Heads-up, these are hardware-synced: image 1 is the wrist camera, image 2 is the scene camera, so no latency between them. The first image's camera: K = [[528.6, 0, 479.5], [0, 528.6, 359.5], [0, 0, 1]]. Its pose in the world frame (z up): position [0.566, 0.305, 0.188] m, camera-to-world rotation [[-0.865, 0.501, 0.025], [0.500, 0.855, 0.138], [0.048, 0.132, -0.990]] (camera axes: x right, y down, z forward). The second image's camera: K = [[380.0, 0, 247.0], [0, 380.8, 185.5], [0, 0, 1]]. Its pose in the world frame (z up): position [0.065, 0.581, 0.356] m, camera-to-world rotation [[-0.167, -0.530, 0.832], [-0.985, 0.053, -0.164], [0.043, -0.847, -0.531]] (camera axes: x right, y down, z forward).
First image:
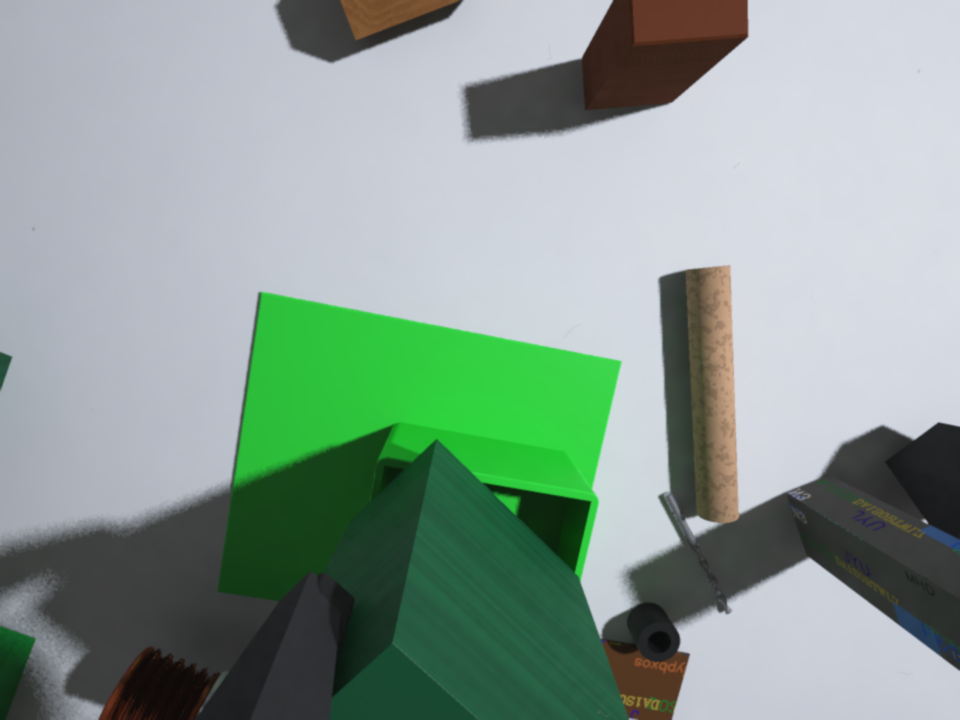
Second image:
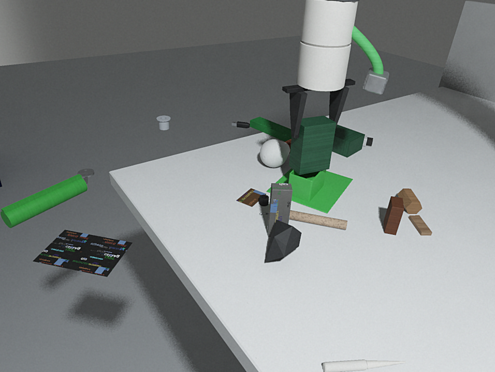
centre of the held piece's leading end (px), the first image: (465, 549)
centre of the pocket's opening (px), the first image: (476, 543)
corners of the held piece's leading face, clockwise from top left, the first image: (349, 521), (436, 438), (578, 576), (492, 652)
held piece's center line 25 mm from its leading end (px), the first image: (464, 602)
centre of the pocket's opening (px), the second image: (308, 169)
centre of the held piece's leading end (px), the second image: (308, 167)
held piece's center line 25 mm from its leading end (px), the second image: (310, 154)
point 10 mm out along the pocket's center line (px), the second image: (309, 164)
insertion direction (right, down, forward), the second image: [-0.04, 0.85, 0.53]
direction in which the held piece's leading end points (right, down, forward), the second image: [-0.03, 0.87, 0.50]
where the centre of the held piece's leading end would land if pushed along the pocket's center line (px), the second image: (308, 168)
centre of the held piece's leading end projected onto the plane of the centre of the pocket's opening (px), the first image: (465, 545)

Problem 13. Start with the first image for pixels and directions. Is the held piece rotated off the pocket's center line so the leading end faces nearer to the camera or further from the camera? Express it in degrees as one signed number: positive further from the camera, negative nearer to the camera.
-1.5

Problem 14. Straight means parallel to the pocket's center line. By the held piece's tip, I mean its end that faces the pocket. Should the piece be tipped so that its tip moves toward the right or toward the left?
Its tip should move toward the left.

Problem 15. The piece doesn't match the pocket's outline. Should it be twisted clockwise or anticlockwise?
anticlockwise

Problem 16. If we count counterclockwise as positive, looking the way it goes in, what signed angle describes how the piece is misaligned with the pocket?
-34.6°

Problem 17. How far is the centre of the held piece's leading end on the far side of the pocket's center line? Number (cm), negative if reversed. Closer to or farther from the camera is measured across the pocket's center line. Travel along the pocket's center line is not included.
0.03
